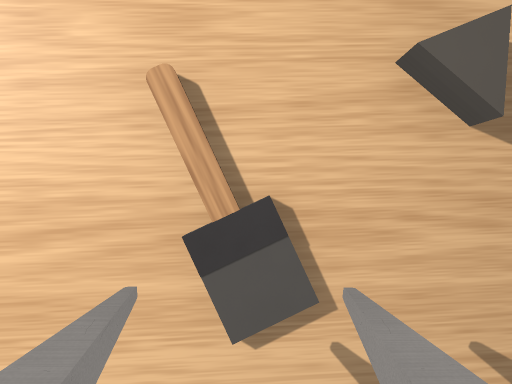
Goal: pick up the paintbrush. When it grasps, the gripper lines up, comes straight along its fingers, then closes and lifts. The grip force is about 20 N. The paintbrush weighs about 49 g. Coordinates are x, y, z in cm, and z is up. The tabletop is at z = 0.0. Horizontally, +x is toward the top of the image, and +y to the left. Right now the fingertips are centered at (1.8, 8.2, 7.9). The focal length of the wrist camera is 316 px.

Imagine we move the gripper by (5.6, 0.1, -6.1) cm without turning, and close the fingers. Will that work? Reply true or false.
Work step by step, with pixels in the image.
Open fingertips: (170, 162) and (307, 165)
Their height above the table: 1.8 cm
Way in: clear.
Between the pads: nothing. They close 0.6 cm short of it.
Answer: false
